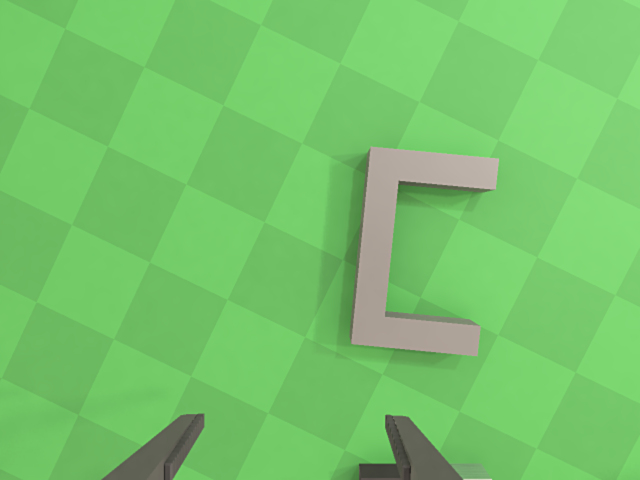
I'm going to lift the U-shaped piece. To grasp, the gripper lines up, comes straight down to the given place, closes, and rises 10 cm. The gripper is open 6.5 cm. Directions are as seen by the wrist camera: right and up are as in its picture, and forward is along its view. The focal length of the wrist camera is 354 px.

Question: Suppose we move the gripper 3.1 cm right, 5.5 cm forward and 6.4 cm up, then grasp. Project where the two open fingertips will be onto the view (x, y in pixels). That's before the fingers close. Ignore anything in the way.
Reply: [299, 241] and [425, 241]

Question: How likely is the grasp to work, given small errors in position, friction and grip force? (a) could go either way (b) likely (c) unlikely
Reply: c

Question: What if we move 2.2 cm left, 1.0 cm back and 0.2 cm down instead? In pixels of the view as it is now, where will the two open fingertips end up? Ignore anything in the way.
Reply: [128, 441] and [323, 442]

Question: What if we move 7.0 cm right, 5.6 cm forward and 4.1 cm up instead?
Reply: [373, 285] and [498, 286]

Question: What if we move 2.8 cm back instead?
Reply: [172, 470] and [403, 472]

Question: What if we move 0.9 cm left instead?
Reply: [180, 419] and [360, 421]
